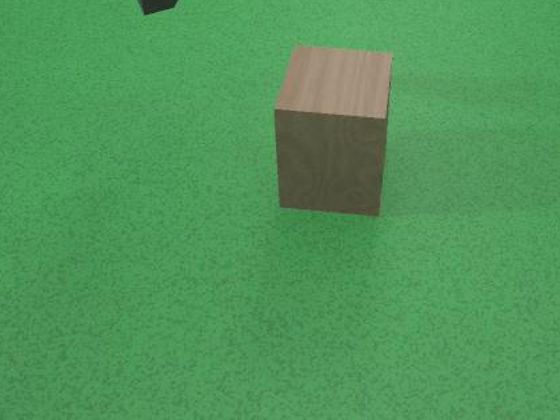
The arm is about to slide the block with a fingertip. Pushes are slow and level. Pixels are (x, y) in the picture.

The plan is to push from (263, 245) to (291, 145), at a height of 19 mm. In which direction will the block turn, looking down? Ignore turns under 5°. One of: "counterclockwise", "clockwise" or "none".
clockwise
